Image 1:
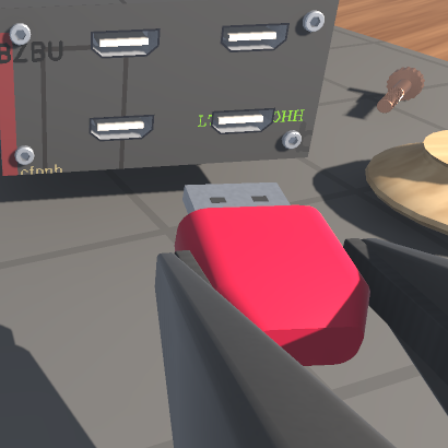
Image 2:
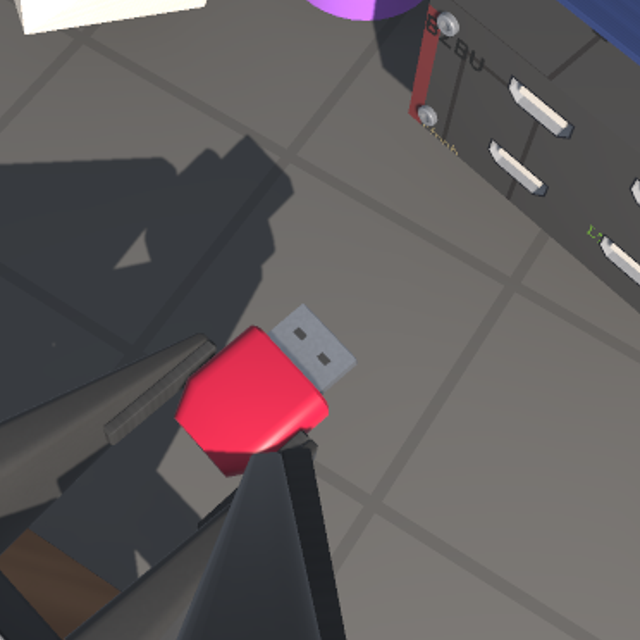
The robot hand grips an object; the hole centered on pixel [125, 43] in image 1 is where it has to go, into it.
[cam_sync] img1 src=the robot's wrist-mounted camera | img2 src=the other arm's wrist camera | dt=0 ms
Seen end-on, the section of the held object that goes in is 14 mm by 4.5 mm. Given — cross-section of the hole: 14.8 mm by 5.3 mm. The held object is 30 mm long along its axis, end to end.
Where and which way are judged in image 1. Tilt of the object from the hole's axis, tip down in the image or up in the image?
up
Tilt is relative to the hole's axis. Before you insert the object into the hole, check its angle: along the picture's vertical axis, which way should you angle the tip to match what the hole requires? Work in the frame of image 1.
Down
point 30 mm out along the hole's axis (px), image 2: (428, 204)
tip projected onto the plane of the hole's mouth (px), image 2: (545, 147)
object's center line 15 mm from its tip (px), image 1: (260, 260)
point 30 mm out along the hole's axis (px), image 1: (159, 87)
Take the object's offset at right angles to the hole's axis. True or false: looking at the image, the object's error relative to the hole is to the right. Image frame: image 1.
True
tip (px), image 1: (227, 194)
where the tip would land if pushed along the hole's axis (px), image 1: (140, 77)
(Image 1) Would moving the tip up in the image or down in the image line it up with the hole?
up
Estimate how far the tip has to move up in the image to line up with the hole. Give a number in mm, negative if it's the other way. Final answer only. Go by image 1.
7.9
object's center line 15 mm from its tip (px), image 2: (266, 390)
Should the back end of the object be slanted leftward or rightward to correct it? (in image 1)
It should be slanted rightward.
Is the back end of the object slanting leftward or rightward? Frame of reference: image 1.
It slants leftward.
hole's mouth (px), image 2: (539, 110)
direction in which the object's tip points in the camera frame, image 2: [0.75, -0.64, 0.18]
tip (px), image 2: (330, 334)
